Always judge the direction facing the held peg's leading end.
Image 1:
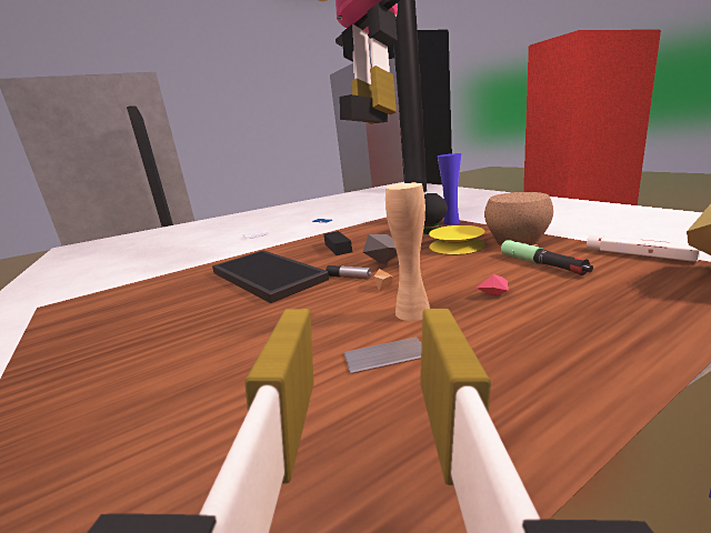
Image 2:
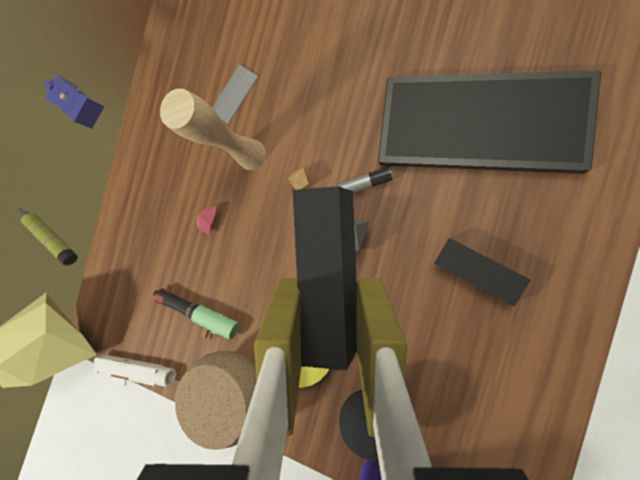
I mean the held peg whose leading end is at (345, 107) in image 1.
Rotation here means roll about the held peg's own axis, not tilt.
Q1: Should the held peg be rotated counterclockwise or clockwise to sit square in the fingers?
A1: Counterclockwise

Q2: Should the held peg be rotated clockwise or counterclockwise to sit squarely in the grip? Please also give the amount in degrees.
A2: Counterclockwise, 16°
